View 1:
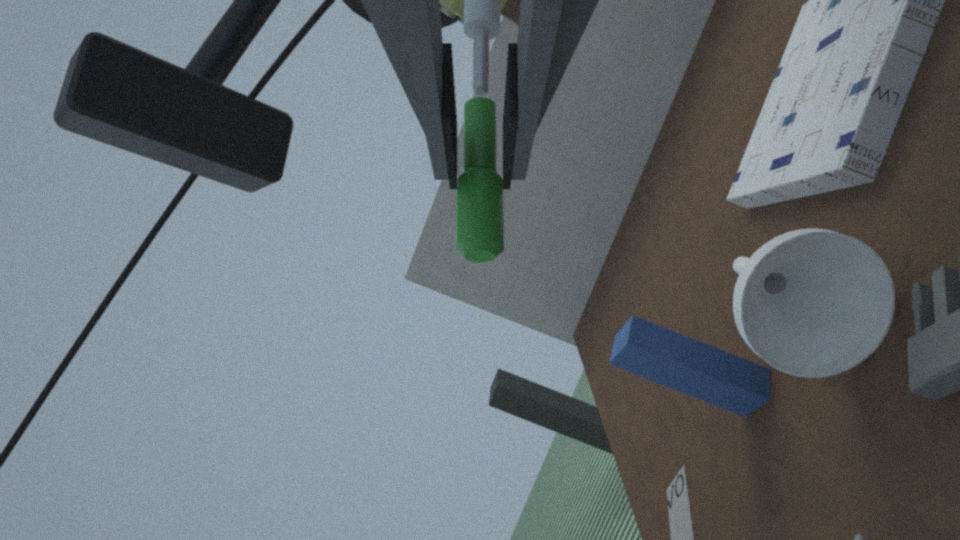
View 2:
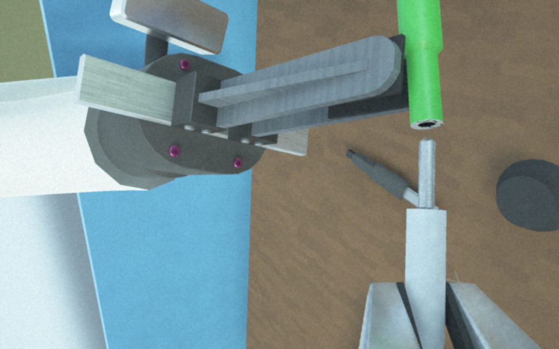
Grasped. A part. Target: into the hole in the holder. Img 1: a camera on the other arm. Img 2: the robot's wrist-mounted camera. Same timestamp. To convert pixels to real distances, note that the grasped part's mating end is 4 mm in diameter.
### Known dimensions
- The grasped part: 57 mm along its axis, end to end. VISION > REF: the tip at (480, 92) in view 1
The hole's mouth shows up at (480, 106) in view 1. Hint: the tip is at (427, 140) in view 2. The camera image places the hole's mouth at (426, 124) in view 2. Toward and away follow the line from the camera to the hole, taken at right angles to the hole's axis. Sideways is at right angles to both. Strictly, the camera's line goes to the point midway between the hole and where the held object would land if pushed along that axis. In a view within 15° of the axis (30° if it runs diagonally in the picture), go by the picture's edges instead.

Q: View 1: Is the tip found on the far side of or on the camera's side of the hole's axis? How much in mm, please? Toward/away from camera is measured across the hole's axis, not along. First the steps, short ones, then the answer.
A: View 1: tip at (480, 92), hole at (480, 106)
View 2: tip at (427, 140), hole at (426, 124)
Let g be the gap along the axis, d the offset away from view 1's camera, and s the offset to the right in view 1
s ≈ 0.1 mm
In view 1 it looks 3.4 mm out along the axis: 0.81 g - 0.58 d = 3.4
In view 2 it looks -0.1 mm across the axis (right is positive): 0.89 d + 0.45 s = -0.1
Solving: g = 4.1 mm, d = -0.2 mm
=> camera's side, 0.2 mm

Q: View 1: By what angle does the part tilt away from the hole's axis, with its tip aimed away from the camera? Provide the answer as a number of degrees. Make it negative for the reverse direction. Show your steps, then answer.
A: Tip at (480, 92)
20 mm back along its center line: (482, 23)
If it were straight, that would be at (480, 28)
The difference has a component of 5.6 px towards the camera
At about 2.73 px/mm, that's 5.6 / 2.73 = 2.1 mm
Its rear end leans asin(2.1 / 20) = 6° that way, so its tip points away from the camera
=> 6

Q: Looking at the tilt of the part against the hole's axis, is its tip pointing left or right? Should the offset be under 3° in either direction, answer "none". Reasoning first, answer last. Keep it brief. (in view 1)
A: Tip at (480, 92)
20 mm back along its center line: (482, 23)
If it were straight, that would be at (480, 28)
The difference has a component of 1.6 px right
At about 3.88 px/mm, that's 1.6 / 3.88 = 0.4 mm
Its rear end leans asin(0.4 / 20) = 1° that way, so its tip points left
=> none

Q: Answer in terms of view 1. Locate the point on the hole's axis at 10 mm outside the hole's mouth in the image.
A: (480, 73)

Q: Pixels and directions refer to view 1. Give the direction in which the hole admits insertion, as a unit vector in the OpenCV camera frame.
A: [0.00, 0.93, -0.38]

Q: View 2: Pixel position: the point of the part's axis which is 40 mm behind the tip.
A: (424, 299)

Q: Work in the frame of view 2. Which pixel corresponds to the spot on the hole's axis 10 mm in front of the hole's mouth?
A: (429, 161)

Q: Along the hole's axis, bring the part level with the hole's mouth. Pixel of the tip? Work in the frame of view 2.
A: (426, 124)

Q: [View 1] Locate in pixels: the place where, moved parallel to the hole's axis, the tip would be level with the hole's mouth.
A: (480, 106)

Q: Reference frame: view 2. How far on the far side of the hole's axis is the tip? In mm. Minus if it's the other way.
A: 0.2
